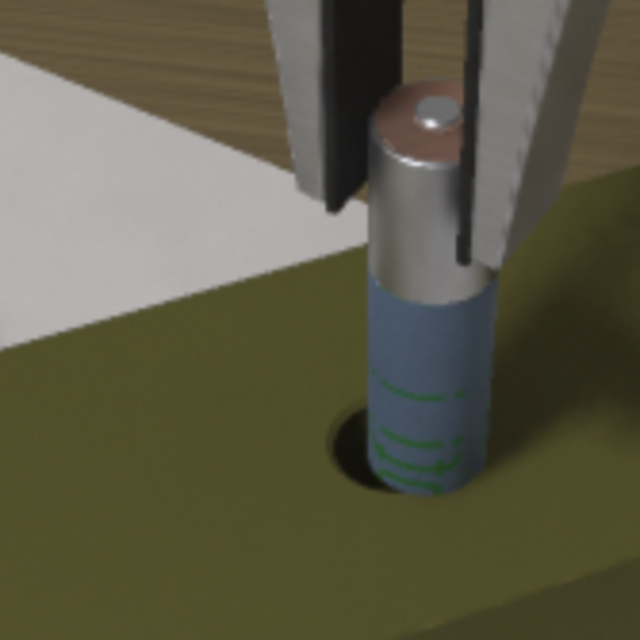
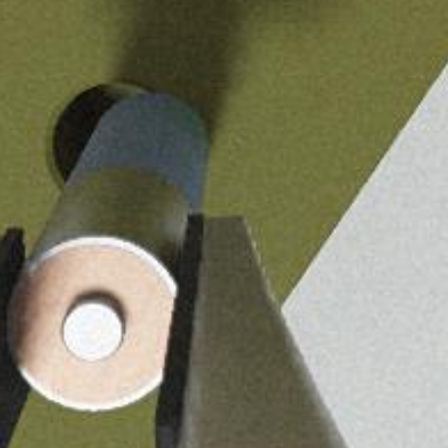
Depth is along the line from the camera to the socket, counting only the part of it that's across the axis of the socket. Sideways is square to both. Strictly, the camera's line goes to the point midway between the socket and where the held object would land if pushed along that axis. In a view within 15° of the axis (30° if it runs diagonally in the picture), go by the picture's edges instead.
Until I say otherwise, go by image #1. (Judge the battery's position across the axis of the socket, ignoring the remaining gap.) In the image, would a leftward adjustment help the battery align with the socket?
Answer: Yes

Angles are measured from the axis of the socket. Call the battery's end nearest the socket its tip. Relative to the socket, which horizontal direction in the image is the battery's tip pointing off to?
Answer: Left

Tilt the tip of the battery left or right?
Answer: Right

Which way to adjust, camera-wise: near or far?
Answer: Far.

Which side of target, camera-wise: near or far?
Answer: Near.

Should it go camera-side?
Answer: No.
